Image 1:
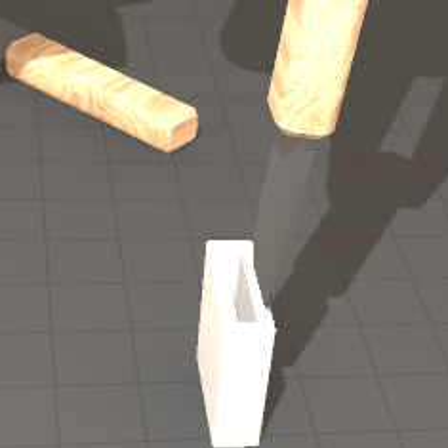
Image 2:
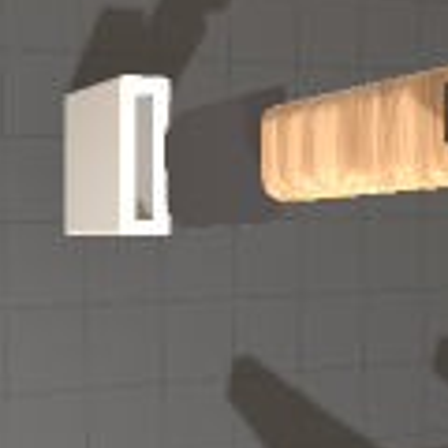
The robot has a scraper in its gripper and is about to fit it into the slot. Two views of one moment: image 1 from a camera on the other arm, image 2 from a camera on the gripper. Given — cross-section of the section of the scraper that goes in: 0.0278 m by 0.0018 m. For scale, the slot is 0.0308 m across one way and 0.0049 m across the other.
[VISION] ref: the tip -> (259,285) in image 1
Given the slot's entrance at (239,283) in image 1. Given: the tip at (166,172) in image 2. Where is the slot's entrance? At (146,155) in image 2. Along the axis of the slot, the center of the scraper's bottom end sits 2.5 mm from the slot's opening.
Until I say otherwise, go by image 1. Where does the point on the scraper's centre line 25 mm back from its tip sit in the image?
(280,199)
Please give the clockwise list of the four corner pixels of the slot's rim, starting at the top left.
(222,248), (240,248), (258,321), (238,321)
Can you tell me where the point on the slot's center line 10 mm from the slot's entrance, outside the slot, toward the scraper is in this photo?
(243,251)
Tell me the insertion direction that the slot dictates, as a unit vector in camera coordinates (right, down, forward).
[-0.10, 0.70, 0.71]
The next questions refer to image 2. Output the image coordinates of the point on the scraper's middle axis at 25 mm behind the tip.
(226,163)
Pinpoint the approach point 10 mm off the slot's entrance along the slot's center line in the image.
(163,153)
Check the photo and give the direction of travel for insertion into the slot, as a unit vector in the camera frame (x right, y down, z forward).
[-0.39, 0.00, 0.92]
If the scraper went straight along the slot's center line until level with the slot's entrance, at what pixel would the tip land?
(162,173)
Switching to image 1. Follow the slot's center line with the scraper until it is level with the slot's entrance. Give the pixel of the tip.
(258,293)
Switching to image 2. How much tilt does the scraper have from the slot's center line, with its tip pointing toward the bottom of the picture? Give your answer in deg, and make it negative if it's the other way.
1
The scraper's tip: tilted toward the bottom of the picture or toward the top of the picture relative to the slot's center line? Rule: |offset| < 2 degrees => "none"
none
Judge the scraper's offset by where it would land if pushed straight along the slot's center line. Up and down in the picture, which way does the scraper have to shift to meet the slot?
Up
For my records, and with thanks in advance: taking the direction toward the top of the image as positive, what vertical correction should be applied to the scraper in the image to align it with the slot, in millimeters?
+5 mm
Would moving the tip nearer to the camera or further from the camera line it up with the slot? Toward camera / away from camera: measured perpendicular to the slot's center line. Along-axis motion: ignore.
Nearer
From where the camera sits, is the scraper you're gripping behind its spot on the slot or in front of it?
Behind
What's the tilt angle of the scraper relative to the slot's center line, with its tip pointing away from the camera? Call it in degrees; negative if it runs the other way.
-6
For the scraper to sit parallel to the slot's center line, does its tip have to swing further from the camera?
Yes
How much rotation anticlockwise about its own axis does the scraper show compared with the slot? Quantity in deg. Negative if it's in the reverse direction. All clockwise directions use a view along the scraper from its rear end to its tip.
0
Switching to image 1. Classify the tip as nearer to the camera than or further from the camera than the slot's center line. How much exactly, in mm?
Nearer, 3 mm
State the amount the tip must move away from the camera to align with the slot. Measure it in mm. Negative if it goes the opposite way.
3
